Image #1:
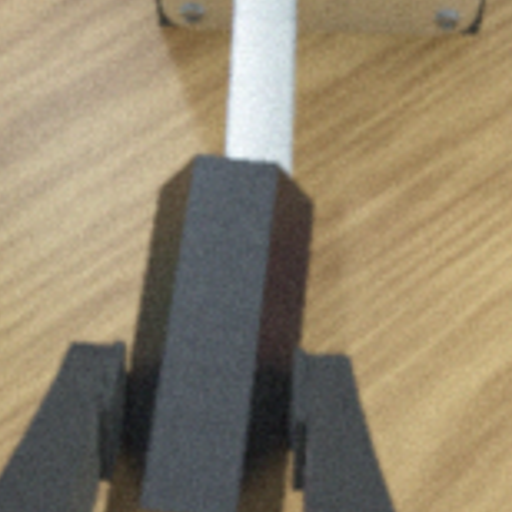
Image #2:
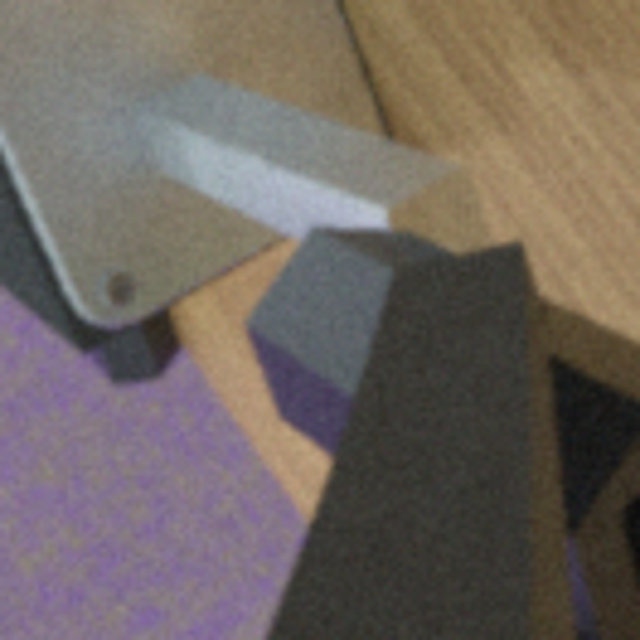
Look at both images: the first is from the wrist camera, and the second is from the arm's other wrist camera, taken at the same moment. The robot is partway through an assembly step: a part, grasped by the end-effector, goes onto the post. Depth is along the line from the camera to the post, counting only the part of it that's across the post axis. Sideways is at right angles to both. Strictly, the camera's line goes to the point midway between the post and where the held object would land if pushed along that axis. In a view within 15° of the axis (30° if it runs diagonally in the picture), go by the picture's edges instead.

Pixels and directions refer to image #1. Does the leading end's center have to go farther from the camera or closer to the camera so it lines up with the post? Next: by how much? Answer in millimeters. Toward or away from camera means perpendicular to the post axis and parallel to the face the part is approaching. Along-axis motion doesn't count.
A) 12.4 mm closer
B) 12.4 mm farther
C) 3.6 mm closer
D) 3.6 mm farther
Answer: B
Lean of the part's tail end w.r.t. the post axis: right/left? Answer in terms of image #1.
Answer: Left
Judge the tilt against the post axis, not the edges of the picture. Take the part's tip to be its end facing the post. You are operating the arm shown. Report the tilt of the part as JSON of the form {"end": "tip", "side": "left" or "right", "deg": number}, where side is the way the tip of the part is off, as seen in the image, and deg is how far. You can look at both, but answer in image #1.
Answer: {"end": "tip", "side": "right", "deg": 4}
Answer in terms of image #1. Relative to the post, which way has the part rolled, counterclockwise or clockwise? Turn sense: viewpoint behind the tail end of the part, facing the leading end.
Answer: Clockwise
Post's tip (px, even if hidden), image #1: [255, 238]
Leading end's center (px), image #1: [237, 194]
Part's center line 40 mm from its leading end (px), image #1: [196, 488]
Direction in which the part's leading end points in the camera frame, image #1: [0.12, -0.88, 0.47]
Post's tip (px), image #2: [441, 232]
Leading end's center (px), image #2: [342, 322]
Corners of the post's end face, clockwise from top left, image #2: [382, 212], [466, 163], [498, 250], [417, 301]
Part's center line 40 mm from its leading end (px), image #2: [631, 494]
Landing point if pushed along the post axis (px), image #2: [338, 320]
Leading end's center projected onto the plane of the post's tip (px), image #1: [237, 188]
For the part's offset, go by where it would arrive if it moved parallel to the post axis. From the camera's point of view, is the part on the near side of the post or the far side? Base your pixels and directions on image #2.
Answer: The near side.
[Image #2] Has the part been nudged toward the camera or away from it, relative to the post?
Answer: Toward it
